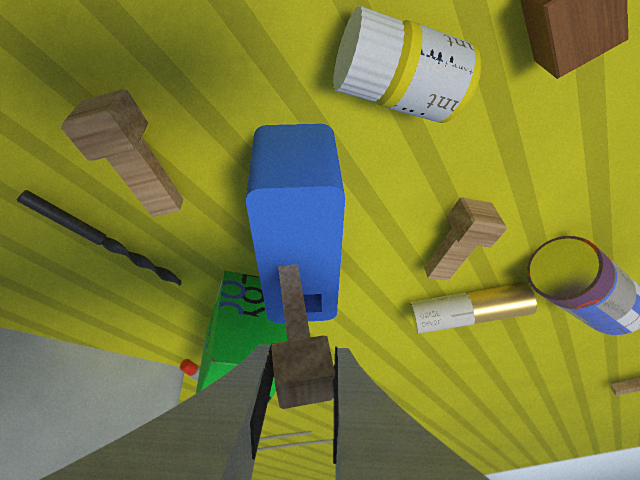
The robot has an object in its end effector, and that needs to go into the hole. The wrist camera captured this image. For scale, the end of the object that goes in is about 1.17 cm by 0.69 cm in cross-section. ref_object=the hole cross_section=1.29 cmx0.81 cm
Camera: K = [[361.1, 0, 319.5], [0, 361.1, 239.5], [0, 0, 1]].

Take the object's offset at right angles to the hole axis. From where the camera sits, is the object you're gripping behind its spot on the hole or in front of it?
In front
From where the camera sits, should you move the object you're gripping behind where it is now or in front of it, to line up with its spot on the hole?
Behind
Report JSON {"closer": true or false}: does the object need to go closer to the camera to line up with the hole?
{"closer": false}
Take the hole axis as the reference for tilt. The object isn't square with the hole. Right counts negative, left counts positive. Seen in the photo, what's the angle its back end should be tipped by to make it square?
6°
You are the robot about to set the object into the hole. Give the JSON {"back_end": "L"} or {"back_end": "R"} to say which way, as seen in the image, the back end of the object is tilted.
{"back_end": "R"}
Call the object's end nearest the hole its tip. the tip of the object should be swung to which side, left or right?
right
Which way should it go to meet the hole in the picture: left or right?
Right
